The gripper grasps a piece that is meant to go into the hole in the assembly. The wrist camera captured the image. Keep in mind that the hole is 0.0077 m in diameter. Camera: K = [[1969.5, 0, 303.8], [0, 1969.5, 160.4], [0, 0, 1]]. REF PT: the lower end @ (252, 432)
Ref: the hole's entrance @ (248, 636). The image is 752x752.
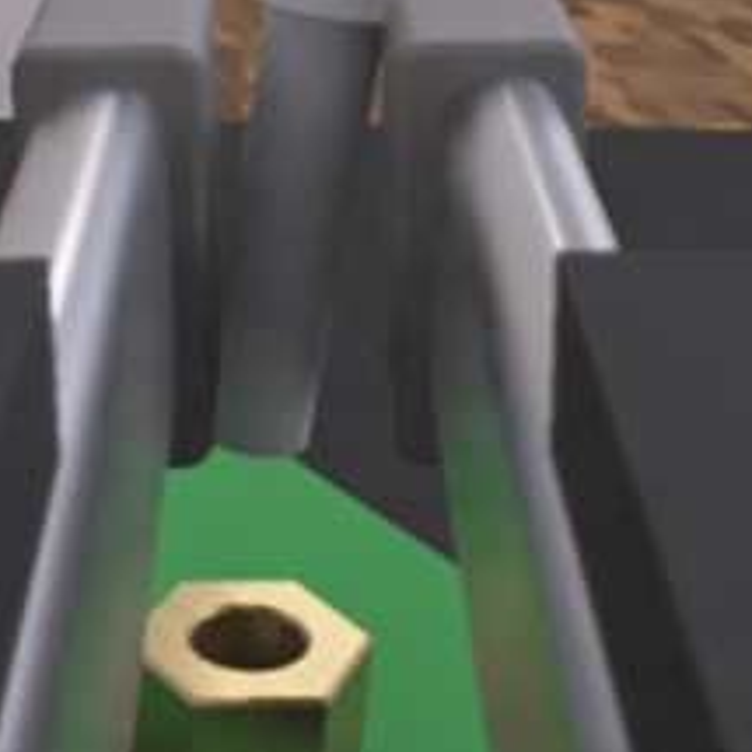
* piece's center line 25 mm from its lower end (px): (322, 45)

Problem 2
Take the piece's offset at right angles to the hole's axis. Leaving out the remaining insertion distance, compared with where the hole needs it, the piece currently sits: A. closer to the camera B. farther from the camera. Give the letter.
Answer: A
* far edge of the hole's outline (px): (250, 605)
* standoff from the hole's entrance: 15.7 mm
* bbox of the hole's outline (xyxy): [189, 605, 306, 669]
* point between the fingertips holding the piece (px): (300, 155)
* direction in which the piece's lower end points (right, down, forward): [-0.17, 0.94, 0.29]
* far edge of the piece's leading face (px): (254, 408)

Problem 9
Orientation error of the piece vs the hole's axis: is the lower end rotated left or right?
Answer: left

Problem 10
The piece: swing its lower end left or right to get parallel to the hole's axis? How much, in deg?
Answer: right, 5°
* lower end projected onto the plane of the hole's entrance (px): (236, 652)
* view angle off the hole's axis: 58°

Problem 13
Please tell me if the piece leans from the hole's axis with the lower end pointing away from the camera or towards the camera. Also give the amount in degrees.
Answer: towards, 1°

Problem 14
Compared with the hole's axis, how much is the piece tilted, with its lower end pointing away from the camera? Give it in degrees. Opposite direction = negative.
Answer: -1
